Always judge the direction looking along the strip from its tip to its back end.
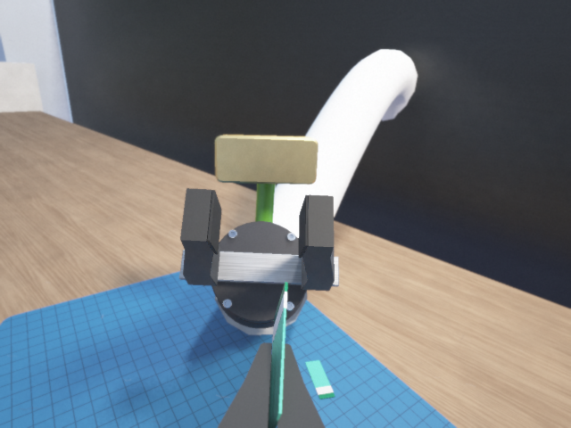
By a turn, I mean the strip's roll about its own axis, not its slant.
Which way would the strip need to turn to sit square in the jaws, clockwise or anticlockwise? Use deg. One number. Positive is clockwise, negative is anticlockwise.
11
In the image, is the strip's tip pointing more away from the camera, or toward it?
Away
